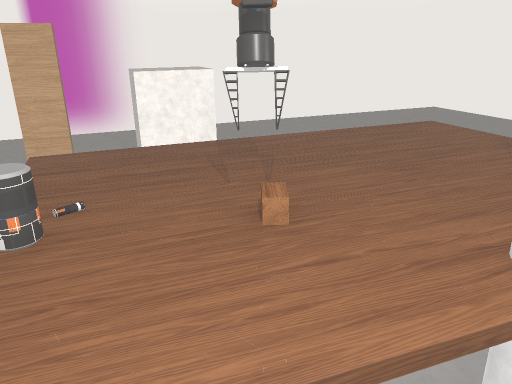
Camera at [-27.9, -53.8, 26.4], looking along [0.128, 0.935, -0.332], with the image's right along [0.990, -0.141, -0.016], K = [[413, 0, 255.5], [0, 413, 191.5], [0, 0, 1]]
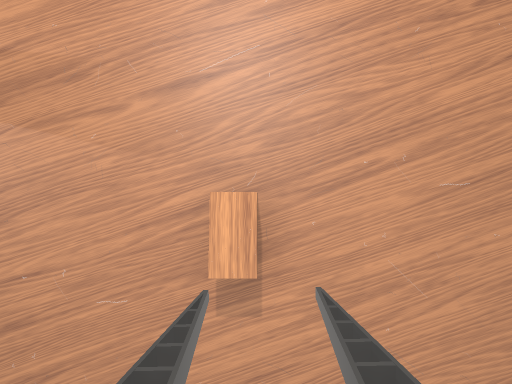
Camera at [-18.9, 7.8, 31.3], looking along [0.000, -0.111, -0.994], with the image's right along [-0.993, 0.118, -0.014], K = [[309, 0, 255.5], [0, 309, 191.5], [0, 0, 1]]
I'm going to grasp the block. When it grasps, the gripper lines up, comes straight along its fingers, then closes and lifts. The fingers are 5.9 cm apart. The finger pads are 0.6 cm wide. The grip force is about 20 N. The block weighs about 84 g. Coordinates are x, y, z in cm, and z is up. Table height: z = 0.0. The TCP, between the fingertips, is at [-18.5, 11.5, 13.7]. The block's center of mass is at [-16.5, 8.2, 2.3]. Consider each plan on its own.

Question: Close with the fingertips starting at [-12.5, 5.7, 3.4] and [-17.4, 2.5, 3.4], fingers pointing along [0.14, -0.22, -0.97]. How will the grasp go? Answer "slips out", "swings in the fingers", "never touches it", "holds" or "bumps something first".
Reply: slips out

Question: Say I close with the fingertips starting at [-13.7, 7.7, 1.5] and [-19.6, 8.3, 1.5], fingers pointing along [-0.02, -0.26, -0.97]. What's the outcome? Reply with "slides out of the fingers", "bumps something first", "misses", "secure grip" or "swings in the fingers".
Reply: secure grip

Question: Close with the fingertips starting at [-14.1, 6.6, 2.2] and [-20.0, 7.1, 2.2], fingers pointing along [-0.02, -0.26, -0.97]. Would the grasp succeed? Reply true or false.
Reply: true

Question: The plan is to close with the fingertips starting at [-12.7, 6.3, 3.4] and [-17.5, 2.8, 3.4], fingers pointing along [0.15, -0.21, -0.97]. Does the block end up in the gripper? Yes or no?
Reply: No

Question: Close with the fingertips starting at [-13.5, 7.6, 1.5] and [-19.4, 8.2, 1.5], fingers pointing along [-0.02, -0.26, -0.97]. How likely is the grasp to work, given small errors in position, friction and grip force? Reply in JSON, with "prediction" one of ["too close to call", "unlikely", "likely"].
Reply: {"prediction": "likely"}

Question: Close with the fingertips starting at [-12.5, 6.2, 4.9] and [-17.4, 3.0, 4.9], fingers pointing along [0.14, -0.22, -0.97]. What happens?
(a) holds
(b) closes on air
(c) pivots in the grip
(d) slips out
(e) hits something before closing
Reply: b
